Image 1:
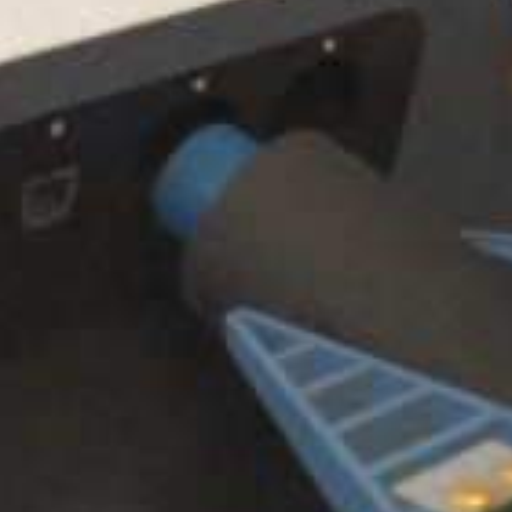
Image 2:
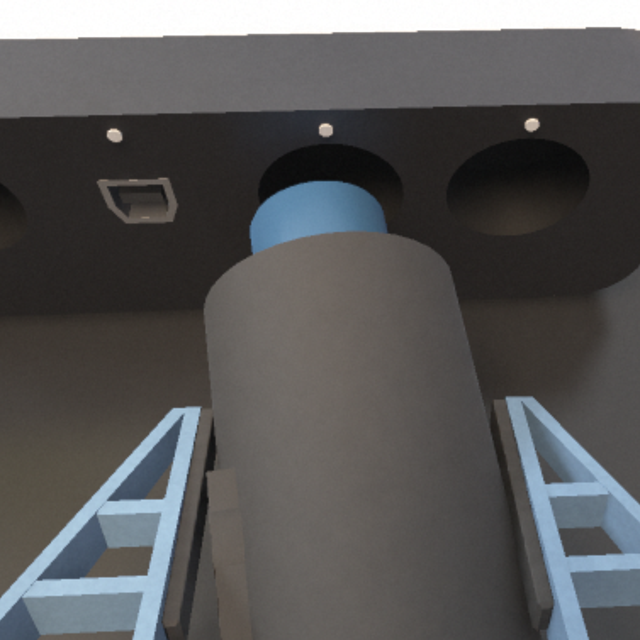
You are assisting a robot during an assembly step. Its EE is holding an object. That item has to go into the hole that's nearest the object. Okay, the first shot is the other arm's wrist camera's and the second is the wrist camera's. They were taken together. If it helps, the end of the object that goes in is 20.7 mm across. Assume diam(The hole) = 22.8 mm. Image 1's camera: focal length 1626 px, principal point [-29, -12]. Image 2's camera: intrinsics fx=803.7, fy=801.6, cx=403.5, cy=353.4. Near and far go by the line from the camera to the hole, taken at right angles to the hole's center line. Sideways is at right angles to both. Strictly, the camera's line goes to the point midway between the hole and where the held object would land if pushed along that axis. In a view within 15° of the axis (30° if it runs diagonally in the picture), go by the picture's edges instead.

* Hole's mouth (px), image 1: [188, 152]
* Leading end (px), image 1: [194, 172]
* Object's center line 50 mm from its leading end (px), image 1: [425, 354]
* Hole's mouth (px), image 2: [331, 196]
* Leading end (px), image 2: [316, 221]
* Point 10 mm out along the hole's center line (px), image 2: [332, 246]
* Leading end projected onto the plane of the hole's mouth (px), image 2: [316, 198]
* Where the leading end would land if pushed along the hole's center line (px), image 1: [177, 157]

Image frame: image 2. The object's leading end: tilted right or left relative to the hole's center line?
Left

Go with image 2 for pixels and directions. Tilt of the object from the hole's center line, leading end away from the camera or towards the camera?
Towards

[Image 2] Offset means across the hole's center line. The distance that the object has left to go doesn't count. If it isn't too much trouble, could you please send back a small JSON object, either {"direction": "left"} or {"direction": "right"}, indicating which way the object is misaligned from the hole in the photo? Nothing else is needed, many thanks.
{"direction": "left"}

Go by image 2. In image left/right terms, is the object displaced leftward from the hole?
Yes
